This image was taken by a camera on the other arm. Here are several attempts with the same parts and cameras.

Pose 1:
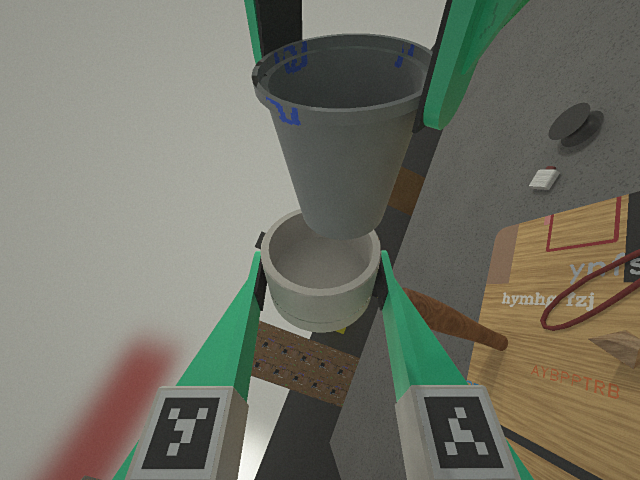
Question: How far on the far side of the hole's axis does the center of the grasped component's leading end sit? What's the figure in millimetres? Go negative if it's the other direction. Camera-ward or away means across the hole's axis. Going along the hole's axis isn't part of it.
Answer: 0.9
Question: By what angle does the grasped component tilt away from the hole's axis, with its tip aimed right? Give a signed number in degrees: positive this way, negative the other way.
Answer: 3
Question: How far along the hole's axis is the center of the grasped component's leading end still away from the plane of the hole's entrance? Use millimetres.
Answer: 15.0 mm

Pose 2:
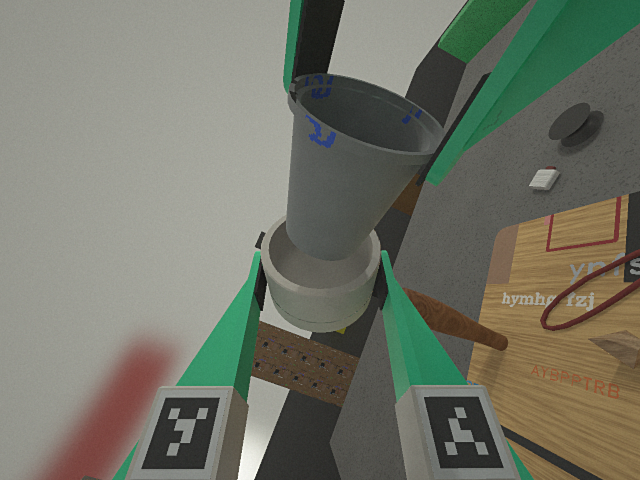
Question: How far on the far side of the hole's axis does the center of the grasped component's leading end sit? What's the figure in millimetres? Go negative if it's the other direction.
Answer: -1.2
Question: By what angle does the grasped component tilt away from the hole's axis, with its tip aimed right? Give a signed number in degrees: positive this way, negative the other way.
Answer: -15
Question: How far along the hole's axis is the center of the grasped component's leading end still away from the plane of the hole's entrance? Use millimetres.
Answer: 8.0 mm

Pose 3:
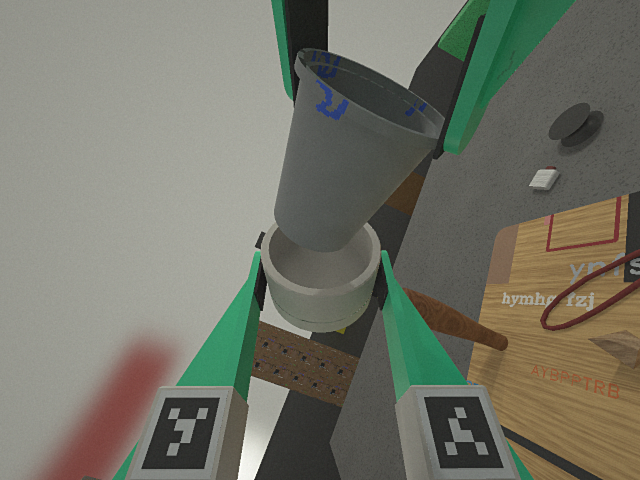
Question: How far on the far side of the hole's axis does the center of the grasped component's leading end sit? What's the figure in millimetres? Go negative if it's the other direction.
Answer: -2.2
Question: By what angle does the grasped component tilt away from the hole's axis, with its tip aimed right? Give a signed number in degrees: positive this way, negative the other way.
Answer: -22
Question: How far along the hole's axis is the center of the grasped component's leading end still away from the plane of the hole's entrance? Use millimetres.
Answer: 12.7 mm

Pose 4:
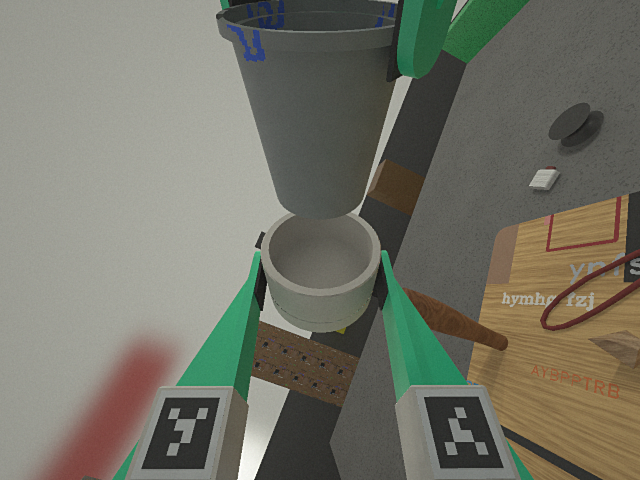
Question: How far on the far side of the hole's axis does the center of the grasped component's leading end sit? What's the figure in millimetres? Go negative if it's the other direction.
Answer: 0.0
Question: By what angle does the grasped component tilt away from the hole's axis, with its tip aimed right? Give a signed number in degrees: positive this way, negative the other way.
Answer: 0
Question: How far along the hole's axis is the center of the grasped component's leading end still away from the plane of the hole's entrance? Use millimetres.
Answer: 21.9 mm

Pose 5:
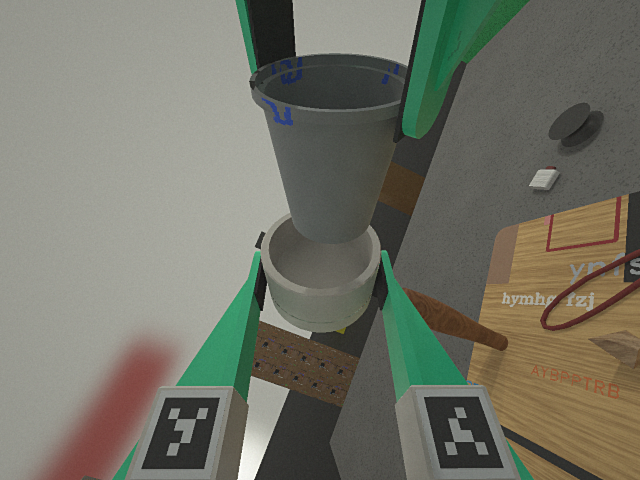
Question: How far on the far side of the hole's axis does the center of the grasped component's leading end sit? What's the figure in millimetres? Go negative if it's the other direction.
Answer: 1.2
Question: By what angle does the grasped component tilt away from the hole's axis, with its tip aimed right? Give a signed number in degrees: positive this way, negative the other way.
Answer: 0
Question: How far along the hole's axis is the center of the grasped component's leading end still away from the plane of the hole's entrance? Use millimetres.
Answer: 11.9 mm

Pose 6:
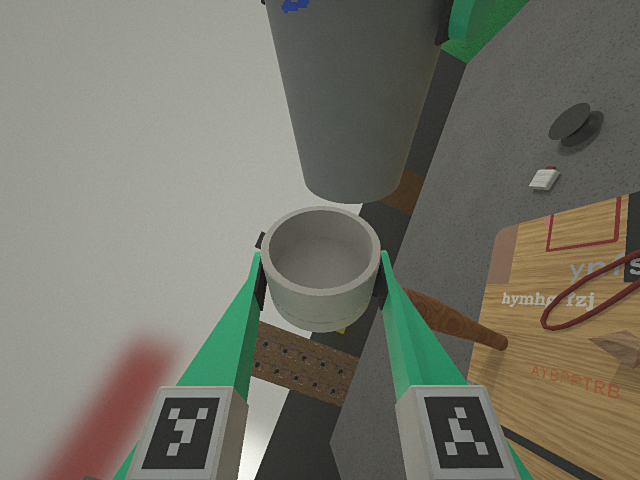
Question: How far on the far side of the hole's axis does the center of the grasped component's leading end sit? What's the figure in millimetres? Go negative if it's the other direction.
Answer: -1.4
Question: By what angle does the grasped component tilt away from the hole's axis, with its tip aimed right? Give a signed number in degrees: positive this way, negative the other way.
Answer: 3
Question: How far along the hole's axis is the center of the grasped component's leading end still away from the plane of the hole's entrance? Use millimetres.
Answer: 27.4 mm

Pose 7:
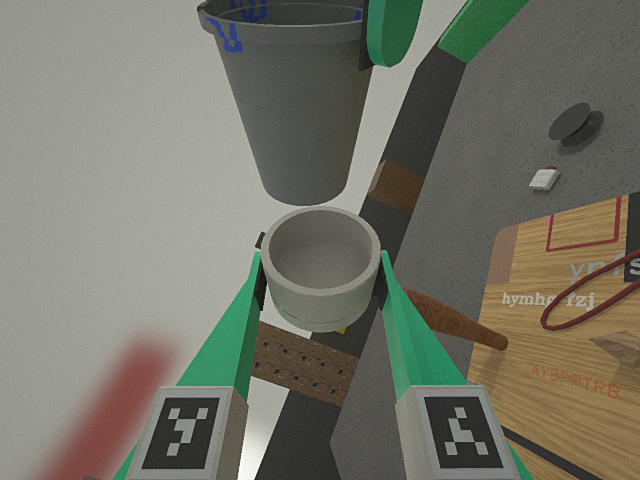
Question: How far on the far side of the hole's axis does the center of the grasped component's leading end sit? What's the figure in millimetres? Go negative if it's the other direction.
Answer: 4.8
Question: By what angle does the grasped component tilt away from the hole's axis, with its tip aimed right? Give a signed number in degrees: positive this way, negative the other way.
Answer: -1
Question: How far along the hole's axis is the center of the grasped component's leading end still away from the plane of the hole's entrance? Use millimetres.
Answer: 22.4 mm

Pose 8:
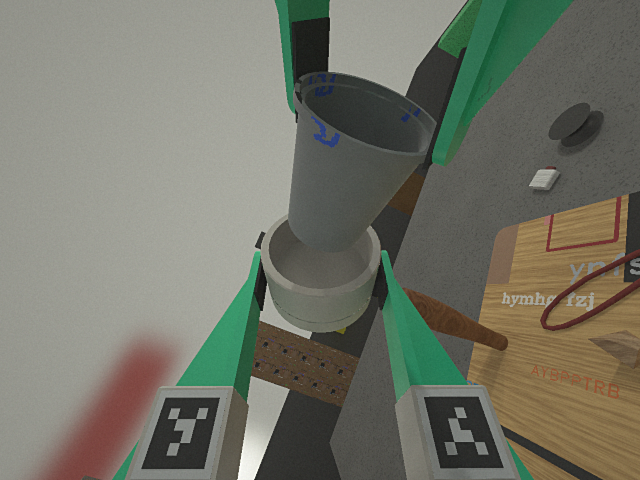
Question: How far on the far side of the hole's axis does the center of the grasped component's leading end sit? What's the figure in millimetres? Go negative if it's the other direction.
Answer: 2.8
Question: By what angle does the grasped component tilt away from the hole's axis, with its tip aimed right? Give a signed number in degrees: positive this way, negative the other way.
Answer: -16
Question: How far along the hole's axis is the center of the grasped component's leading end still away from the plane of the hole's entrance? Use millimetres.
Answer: 7.1 mm
